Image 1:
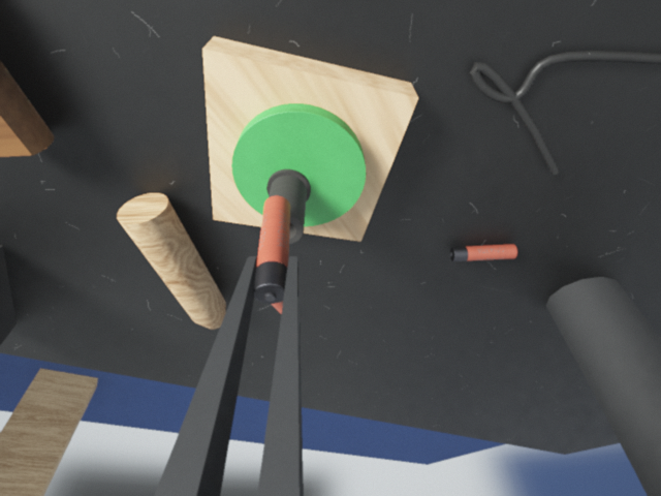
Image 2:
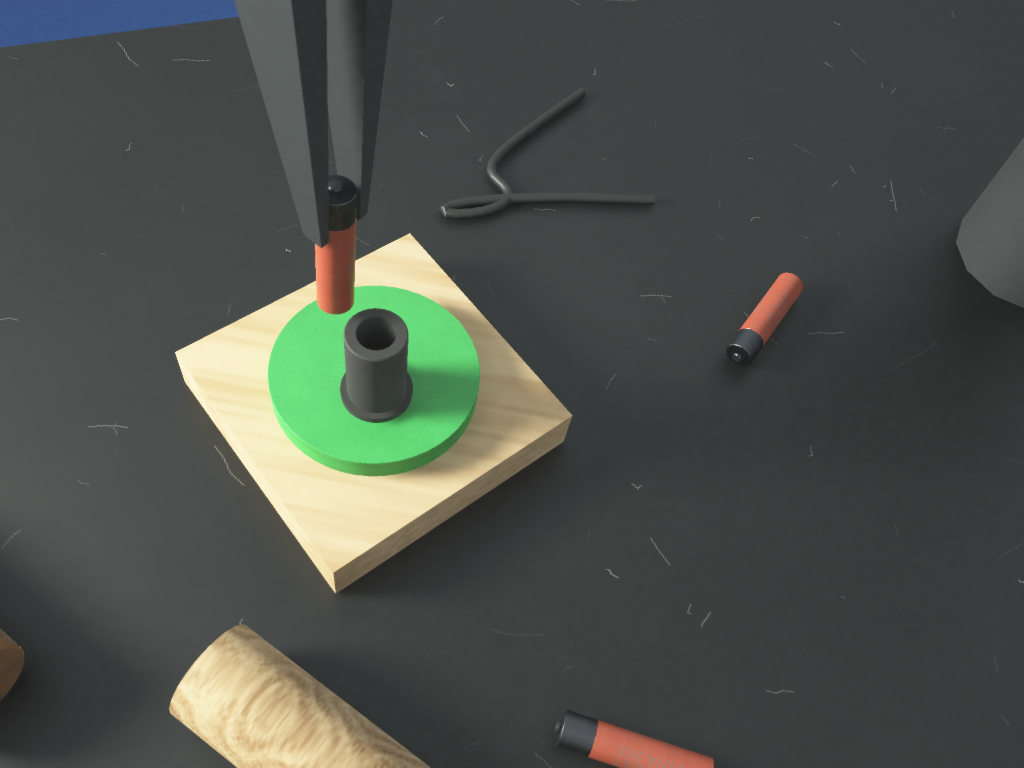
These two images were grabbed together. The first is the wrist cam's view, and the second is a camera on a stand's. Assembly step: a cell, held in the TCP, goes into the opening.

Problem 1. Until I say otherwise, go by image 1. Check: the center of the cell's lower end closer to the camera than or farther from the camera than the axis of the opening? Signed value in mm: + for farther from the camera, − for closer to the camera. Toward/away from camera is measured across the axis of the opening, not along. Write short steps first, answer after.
Image 1: tip at [277, 205], opening at [283, 230]
Image 2: tip at [335, 300], opening at [376, 333]
Let g be the gap along the axis, d the offset away from image 1's camera, and s the offset to the right in image 1
s ≈ -3.9 mm
In image 1 it looks -9.6 mm out along the axis: 0.69 g + 0.72 d + 0.01 s = -9.6
In image 2 it looks 9.3 mm out along the axis: 0.57 g - 0.69 d + 0.45 s = 9.3
Solving: g = 1.5 mm, d = -14.8 mm
Final answer: -14.8
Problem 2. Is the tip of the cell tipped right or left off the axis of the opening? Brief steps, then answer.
Tip at [277, 205]
30 mm back along its center line: [273, 261]
If it were straight, that would be at [268, 261]
The difference has a component of 4.9 px right
At about 2.98 px/mm, that's 4.9 / 2.98 = 1.6 mm
Its rear end leans asin(1.6 / 30) = 3° that way, so its tip points left
Final answer: left
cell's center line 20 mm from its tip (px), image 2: [335, 253]
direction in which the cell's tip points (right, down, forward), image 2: [-0.16, 0.55, 0.82]
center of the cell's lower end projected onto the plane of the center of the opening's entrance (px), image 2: [335, 304]
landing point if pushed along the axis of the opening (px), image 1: [277, 203]
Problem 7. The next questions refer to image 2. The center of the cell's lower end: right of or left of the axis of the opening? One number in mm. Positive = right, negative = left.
-11.0
